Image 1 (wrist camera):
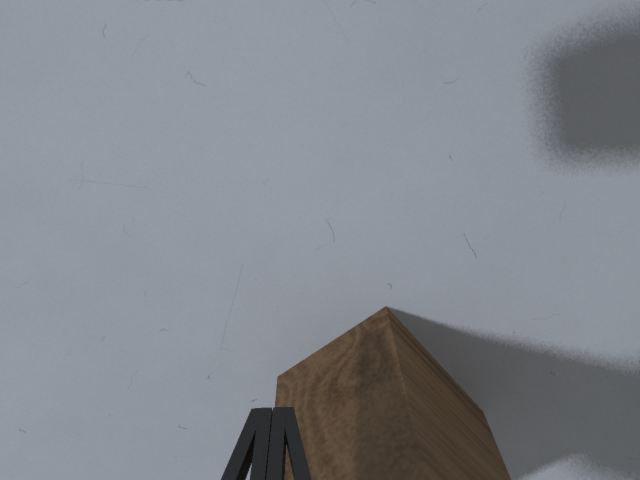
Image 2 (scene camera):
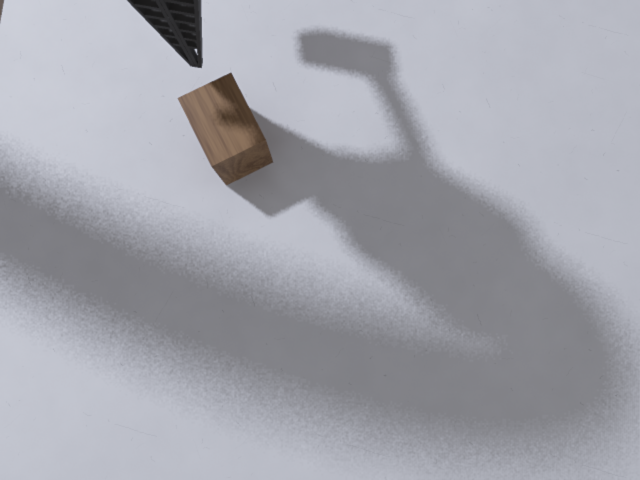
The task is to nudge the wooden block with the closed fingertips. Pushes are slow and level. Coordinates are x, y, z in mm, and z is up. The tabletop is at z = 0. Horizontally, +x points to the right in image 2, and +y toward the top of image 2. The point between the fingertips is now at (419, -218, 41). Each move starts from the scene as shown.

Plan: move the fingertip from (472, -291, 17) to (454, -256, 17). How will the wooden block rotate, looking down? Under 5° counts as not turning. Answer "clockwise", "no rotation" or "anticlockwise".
anticlockwise

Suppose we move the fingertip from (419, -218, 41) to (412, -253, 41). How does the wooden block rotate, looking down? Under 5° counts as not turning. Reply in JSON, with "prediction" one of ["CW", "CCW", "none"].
{"prediction": "CCW"}

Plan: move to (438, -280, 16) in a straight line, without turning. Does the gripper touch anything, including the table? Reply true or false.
true

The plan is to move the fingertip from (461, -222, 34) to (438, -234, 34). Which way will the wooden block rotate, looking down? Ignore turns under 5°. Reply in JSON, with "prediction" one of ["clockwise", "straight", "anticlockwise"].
{"prediction": "anticlockwise"}

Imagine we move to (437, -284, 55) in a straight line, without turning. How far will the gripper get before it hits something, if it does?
About 16 mm

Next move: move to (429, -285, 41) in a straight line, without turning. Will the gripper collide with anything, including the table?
Yes
